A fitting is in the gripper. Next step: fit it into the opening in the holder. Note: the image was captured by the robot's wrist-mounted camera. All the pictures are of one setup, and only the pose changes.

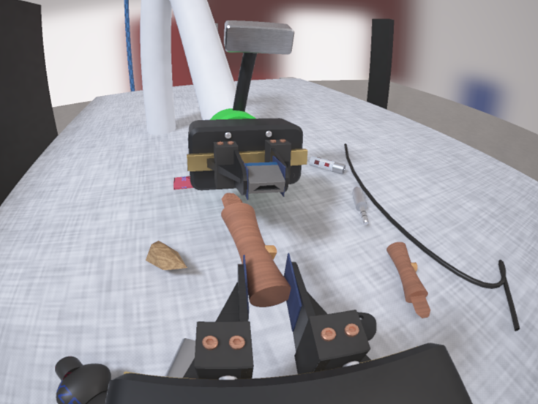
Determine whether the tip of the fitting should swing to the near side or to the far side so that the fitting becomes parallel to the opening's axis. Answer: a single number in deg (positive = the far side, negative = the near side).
2.0

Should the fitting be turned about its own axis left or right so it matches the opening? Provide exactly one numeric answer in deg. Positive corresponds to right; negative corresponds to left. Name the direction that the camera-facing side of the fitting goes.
-15.0
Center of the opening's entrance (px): [267, 187]
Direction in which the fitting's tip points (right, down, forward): [-0.27, -0.43, 0.86]
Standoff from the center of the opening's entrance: 0.6 mm

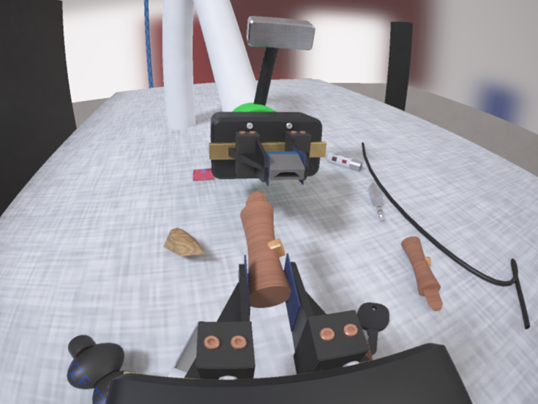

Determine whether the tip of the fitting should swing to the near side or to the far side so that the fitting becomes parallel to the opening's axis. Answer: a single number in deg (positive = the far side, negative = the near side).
0.0

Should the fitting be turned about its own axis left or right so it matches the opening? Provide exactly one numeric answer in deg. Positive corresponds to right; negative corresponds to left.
24.7

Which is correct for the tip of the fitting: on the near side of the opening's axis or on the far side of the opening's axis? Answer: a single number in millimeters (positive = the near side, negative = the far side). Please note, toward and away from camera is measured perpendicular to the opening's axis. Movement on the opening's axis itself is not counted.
-2.0
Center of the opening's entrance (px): [287, 174]
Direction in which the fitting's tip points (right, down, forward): [-0.07, -0.43, 0.90]
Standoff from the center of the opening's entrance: 8.0 mm

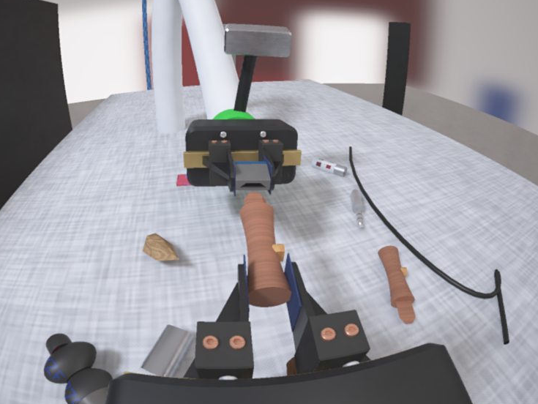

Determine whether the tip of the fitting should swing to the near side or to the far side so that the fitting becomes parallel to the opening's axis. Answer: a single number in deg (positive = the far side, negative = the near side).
0.0

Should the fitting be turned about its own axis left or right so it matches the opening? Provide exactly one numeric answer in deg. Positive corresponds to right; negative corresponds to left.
0.0

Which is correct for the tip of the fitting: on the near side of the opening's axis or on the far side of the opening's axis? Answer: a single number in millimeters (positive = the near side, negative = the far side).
0.0
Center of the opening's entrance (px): [253, 185]
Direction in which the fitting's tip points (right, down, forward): [-0.07, -0.43, 0.90]
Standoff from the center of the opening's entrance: 8.5 mm

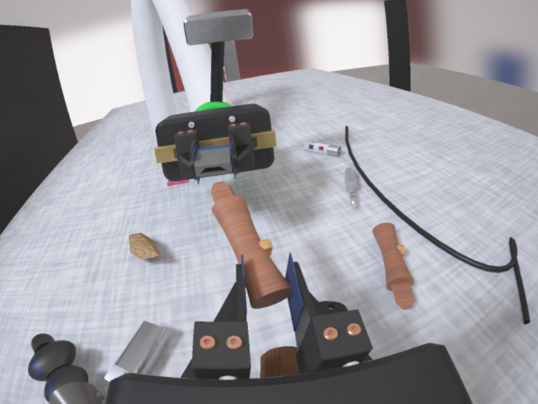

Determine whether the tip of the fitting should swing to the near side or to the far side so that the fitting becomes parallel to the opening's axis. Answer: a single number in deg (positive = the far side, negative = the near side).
8.3

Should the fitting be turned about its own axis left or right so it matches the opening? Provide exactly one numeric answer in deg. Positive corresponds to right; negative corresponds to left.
-8.0

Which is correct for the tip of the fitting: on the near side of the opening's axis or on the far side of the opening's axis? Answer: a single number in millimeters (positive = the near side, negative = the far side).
-2.3
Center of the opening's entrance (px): [213, 169]
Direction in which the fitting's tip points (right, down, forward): [-0.36, -0.55, 0.76]
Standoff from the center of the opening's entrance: 10.8 mm

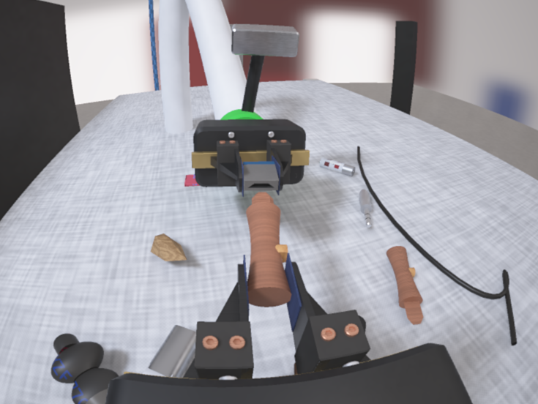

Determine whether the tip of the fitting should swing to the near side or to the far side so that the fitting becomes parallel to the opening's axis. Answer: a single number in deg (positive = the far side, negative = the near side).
-0.5

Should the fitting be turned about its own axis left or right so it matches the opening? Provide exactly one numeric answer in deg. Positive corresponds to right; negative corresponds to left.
-0.9

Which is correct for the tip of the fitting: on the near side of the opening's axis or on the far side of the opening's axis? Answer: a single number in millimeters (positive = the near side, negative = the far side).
-0.2
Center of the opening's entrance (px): [261, 185]
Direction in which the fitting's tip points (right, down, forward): [0.00, -0.43, 0.90]
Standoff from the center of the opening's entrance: 7.9 mm

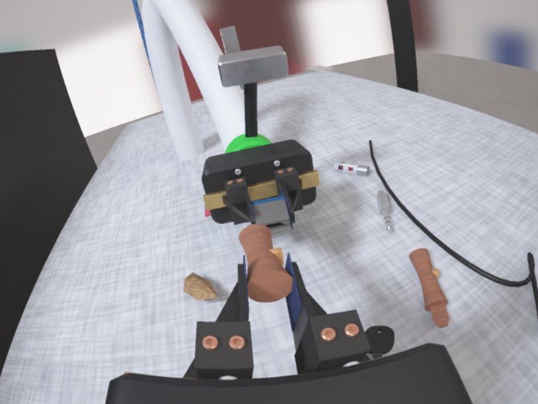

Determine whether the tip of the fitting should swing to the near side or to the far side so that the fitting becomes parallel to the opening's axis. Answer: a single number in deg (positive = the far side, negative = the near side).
-21.3

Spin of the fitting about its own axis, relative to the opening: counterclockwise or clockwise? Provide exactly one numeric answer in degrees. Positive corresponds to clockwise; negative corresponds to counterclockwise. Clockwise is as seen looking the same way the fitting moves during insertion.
3.8

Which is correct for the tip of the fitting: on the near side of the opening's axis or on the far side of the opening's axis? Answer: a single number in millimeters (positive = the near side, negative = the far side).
3.7
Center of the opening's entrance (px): [273, 225]
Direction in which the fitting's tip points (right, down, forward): [-0.08, -0.07, 0.99]
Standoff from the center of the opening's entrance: 0.5 mm

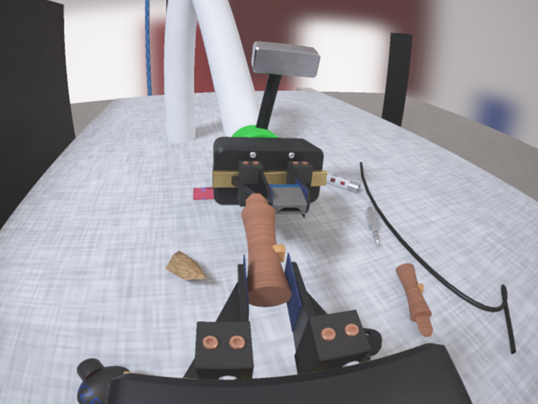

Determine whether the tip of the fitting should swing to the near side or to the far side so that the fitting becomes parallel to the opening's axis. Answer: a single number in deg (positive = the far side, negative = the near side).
-0.4

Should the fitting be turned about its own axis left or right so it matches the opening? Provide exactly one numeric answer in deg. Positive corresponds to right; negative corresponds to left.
1.8

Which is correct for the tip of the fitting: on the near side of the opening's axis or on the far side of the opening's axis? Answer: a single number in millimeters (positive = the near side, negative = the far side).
19.2
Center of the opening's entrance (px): [290, 209]
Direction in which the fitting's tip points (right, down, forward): [-0.05, -0.41, 0.91]
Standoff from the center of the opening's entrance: 0.8 mm

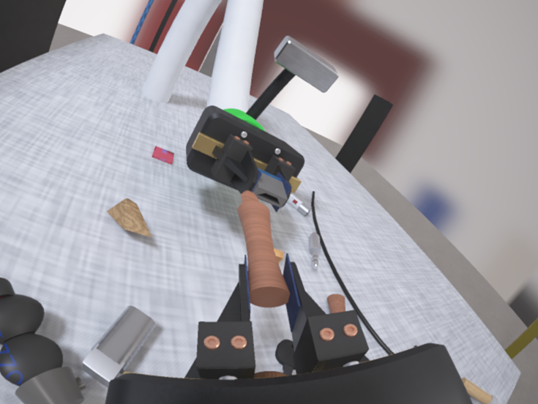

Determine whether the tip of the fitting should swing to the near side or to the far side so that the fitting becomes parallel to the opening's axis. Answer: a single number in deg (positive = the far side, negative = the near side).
0.5

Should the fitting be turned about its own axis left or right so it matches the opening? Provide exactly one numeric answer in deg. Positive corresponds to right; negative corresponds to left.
-1.0

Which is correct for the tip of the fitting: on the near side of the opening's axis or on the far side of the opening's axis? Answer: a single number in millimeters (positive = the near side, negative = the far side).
9.3
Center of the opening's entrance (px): [270, 197]
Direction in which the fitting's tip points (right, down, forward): [-0.10, -0.43, 0.90]
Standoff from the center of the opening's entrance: 3.3 mm
